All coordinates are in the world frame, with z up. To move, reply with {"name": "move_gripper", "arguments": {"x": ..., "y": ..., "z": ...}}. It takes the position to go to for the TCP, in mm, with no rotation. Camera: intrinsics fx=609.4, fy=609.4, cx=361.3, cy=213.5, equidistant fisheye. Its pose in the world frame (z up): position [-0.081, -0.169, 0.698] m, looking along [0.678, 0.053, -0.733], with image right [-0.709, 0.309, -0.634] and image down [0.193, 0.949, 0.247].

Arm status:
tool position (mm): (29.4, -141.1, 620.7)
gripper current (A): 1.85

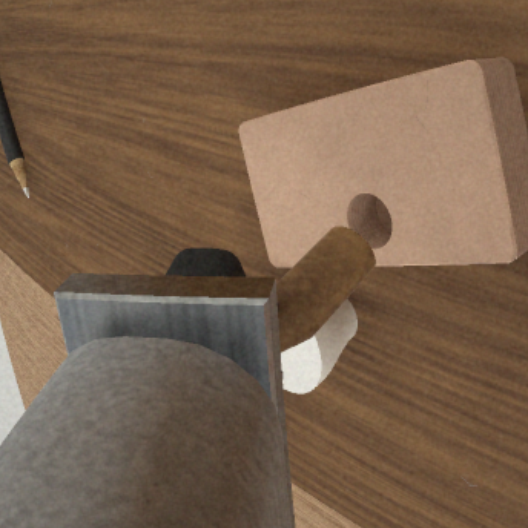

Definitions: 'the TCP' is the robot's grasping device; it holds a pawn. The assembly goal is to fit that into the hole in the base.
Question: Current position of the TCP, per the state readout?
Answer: (29.4, -141.1, 620.7)

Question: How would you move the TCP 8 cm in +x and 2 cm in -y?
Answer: {"name": "move_gripper", "arguments": {"x": 109.4, "y": -161.1, "z": 620.7}}

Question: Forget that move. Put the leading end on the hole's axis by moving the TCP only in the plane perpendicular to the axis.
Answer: {"name": "move_gripper", "arguments": {"x": 44.0, "y": -144.3, "z": 620.7}}
